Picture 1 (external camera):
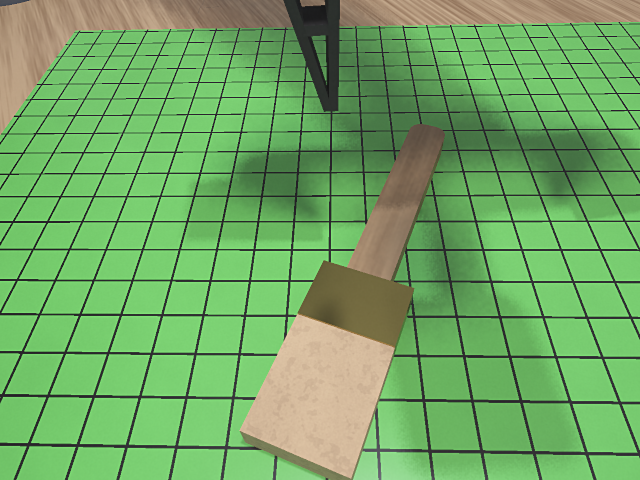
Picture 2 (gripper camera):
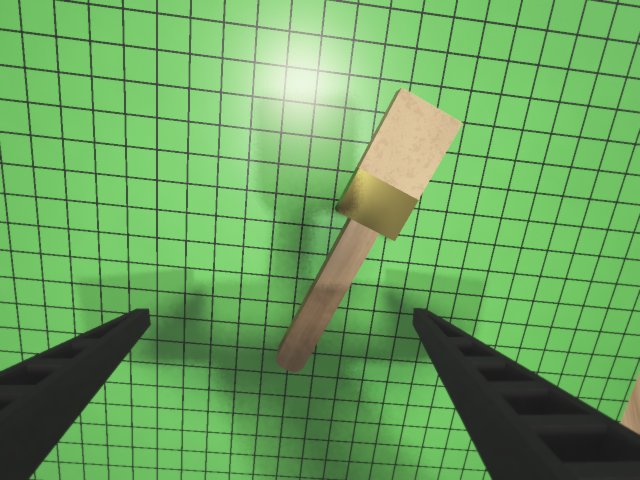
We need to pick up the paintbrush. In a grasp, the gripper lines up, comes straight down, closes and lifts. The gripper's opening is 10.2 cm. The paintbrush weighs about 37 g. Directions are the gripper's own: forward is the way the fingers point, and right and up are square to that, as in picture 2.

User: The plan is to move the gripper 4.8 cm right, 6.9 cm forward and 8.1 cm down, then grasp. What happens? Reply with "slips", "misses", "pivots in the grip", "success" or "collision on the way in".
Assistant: misses

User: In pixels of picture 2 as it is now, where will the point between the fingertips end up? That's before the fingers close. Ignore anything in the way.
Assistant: (367, 382)

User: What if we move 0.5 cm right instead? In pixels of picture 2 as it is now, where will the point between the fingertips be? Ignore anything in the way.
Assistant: (297, 316)

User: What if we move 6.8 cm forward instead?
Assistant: (291, 262)

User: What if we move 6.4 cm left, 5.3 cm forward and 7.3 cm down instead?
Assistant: (182, 389)

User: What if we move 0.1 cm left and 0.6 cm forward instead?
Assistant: (281, 310)

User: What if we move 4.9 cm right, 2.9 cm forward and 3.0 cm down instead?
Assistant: (386, 345)

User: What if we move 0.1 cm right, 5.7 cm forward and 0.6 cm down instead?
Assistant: (292, 279)

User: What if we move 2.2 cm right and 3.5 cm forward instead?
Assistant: (333, 283)

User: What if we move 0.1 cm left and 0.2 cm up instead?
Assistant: (279, 311)
